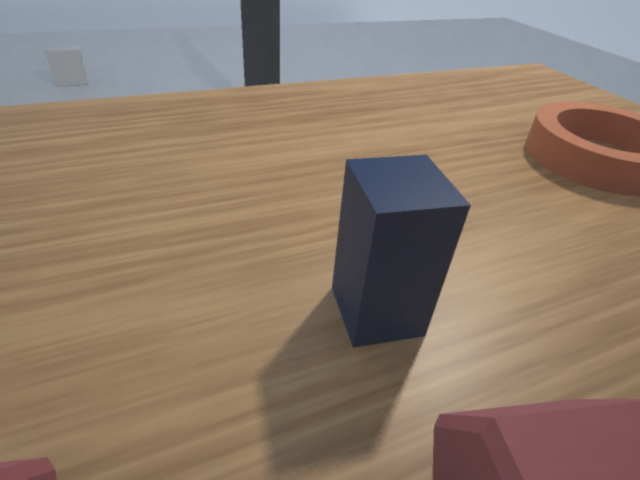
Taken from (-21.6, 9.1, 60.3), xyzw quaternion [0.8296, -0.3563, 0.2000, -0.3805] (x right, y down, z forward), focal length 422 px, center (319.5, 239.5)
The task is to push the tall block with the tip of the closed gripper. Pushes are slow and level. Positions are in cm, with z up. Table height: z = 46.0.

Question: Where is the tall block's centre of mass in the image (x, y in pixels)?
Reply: (388, 253)
